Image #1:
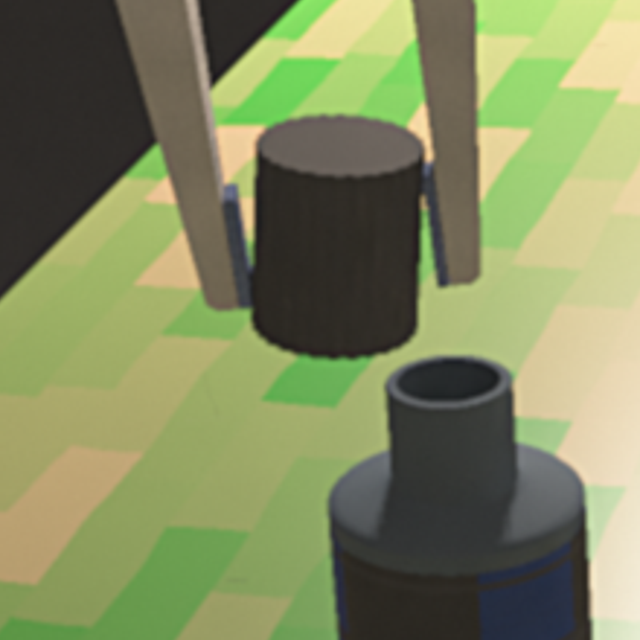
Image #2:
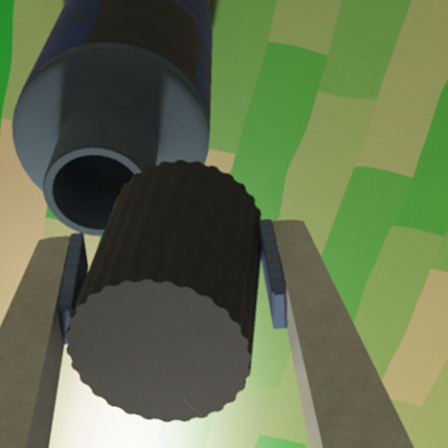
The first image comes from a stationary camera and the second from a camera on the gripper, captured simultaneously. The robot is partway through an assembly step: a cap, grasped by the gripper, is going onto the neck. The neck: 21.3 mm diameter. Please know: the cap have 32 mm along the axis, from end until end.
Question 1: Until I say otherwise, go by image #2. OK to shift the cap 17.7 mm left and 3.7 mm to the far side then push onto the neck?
Not yet. Swing the cap's back end 6 degrees right, pivoting on its leading end. Then make that move, and guide it straight on.
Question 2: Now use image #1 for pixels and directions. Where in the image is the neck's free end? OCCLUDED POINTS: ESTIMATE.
(448, 380)
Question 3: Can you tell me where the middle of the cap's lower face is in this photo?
(334, 324)
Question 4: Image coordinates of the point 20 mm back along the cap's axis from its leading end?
(338, 211)
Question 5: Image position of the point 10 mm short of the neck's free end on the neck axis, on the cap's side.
(445, 324)
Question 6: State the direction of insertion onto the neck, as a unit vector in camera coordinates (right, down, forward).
[0.08, 0.95, 0.32]
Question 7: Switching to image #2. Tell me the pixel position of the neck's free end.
(96, 193)
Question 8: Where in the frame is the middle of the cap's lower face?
(187, 225)
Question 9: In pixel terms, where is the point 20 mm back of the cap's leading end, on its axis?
(170, 299)
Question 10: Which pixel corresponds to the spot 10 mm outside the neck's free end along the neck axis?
(89, 224)
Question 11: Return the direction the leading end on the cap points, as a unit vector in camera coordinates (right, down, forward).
[0.13, -0.43, 0.89]
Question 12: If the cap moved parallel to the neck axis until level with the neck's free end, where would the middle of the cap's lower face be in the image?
(189, 191)
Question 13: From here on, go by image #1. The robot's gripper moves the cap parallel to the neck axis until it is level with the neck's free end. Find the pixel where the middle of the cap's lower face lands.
(339, 384)
